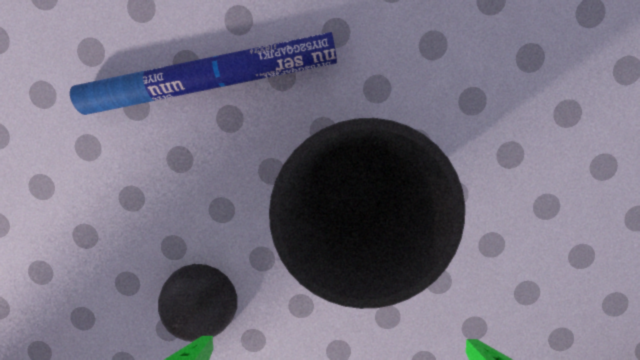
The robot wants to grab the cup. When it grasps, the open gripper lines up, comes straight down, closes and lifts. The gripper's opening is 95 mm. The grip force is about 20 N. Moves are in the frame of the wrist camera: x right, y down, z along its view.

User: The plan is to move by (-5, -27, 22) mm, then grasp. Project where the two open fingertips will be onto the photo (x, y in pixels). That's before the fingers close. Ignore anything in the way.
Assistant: (216, 259) and (433, 261)

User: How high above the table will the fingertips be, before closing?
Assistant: 55 mm

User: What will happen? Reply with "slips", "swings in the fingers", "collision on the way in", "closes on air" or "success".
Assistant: slips
